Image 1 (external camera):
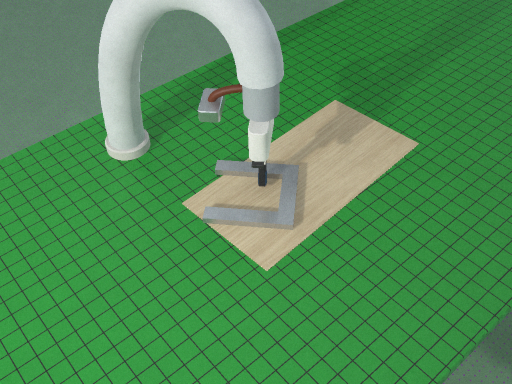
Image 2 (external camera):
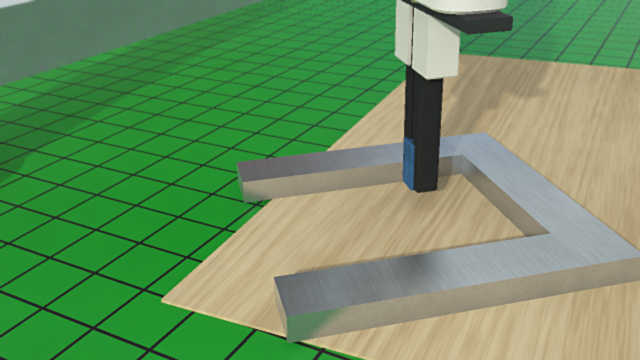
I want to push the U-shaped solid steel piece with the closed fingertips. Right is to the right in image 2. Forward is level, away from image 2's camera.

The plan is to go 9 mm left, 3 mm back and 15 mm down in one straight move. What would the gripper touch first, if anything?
The table
